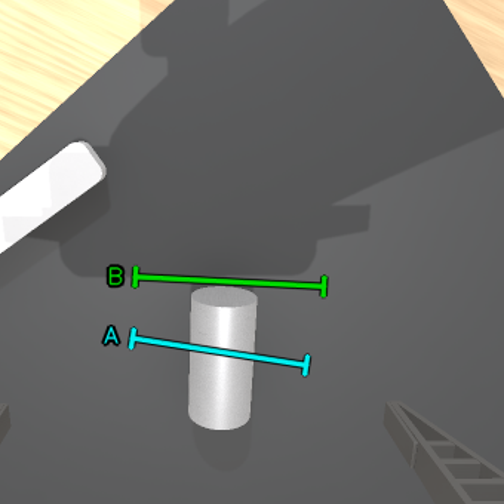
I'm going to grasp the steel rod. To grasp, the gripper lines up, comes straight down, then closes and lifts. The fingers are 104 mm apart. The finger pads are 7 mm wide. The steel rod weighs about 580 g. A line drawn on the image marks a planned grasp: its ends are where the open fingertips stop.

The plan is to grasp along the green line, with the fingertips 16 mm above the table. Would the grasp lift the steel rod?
No.
